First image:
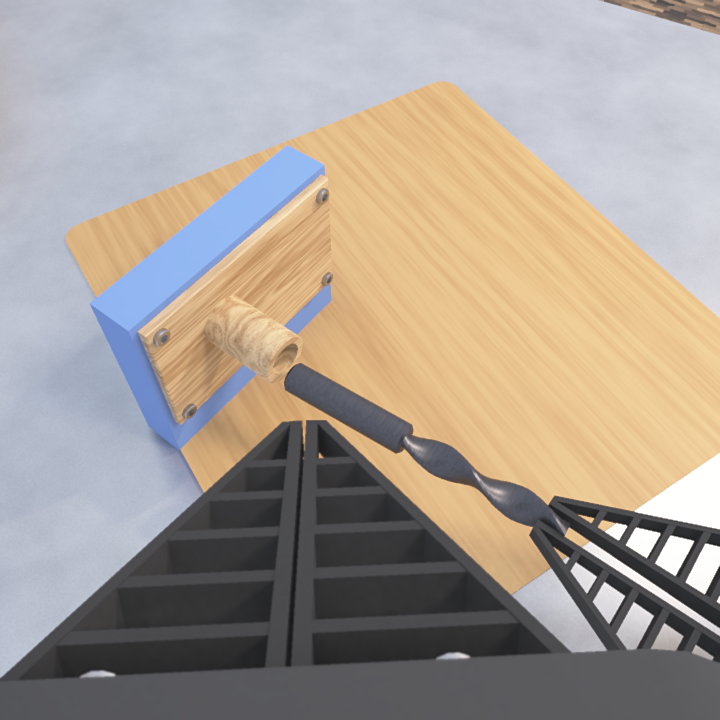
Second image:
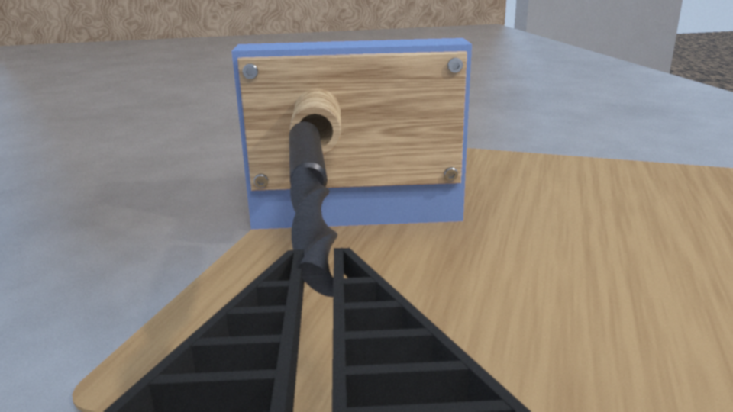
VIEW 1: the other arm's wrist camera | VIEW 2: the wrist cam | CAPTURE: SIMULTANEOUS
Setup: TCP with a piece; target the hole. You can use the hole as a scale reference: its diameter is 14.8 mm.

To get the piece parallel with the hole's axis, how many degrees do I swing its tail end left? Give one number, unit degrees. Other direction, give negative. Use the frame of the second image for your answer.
5
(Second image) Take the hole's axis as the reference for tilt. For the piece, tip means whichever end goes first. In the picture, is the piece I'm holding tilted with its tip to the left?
Yes
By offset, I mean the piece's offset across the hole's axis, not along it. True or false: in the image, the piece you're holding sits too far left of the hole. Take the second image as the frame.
True
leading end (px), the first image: (291, 375)
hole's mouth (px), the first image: (285, 359)
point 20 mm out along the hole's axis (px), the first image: (325, 386)
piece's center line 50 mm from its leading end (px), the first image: (404, 439)
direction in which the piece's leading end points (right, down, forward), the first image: [-0.84, -0.45, 0.30]
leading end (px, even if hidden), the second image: (304, 135)
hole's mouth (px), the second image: (315, 131)
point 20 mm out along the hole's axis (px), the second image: (313, 146)
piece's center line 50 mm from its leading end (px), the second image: (308, 180)
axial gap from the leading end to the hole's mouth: 7 mm
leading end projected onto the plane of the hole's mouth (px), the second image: (304, 130)
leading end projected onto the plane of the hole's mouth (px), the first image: (278, 366)
